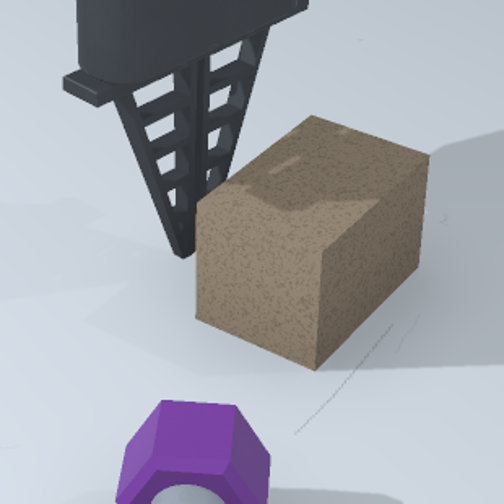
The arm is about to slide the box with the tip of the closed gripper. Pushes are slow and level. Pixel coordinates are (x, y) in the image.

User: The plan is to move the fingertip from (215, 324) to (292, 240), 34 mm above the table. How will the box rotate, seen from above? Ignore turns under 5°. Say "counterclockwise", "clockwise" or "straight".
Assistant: straight
